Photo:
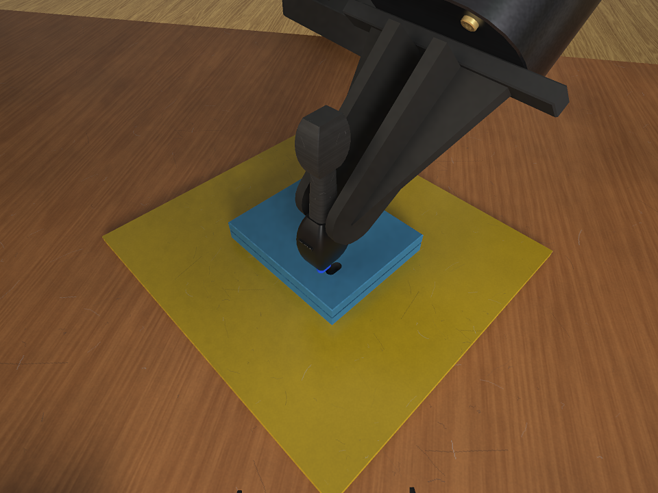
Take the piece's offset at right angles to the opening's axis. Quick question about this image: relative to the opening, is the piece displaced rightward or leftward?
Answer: It's displaced leftward.

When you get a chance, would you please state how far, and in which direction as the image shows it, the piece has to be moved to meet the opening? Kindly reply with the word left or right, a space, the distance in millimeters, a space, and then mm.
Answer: right 4 mm

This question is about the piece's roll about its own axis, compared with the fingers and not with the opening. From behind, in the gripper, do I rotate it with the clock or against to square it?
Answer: with

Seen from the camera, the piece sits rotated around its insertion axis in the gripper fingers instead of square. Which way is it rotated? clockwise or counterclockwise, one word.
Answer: counterclockwise

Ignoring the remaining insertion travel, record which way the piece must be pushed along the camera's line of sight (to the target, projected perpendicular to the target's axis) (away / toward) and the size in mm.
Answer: Away, 3 mm
